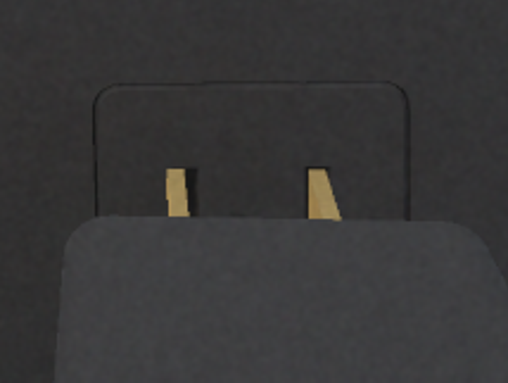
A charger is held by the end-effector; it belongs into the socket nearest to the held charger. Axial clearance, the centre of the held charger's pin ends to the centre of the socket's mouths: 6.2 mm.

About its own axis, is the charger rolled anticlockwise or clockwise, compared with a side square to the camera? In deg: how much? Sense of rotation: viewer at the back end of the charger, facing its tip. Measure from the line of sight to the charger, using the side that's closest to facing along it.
Clockwise, 9 degrees

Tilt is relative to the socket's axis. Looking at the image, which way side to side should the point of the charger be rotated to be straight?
Left

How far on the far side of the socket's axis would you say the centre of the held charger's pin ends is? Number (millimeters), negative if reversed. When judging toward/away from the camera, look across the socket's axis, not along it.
-4.1
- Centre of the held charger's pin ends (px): (245, 200)
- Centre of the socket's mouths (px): (251, 202)
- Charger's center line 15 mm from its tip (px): (265, 303)
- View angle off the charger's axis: 30 degrees
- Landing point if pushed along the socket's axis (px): (236, 164)
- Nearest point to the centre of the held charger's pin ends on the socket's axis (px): (261, 239)
